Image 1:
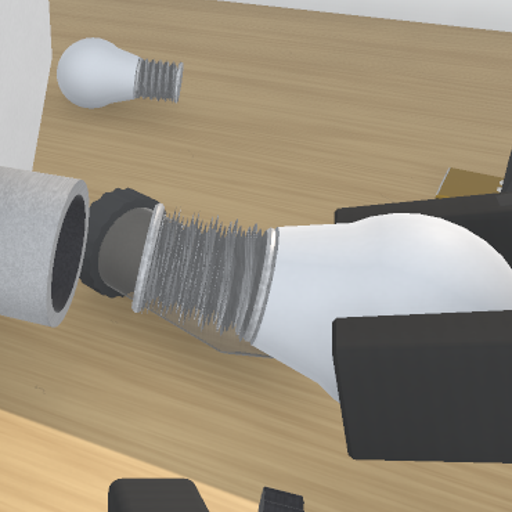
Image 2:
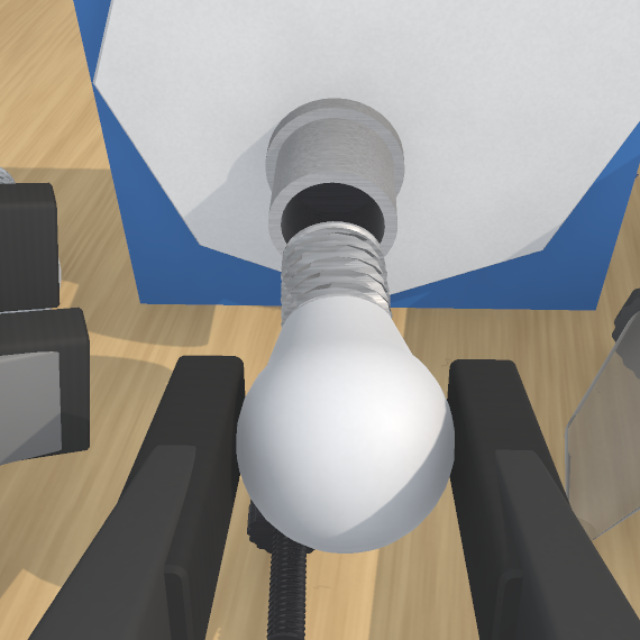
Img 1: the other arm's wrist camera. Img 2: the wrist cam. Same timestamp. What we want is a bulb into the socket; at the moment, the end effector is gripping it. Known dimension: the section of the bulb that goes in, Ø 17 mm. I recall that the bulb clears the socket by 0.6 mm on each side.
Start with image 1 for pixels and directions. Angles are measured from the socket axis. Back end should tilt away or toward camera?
toward
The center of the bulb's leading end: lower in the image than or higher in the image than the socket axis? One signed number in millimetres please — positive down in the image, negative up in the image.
-1.7
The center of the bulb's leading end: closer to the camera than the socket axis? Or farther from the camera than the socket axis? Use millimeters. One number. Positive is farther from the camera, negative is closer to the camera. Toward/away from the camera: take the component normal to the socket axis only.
-0.6
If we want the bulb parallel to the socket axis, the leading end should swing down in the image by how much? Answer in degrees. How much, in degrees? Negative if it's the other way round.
2
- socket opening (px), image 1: [69, 253]
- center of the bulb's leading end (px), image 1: [143, 256]
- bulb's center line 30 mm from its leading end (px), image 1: [362, 309]
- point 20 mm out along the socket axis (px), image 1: [204, 280]
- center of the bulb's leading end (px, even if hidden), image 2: [332, 258]
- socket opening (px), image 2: [332, 227]
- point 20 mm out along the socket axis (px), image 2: [329, 302]
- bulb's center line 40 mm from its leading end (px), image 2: [347, 470]
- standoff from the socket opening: 11.1 mm
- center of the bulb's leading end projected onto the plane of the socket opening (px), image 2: [334, 218]
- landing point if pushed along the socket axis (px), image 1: [70, 242]
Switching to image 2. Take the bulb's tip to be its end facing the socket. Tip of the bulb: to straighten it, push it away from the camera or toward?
Away
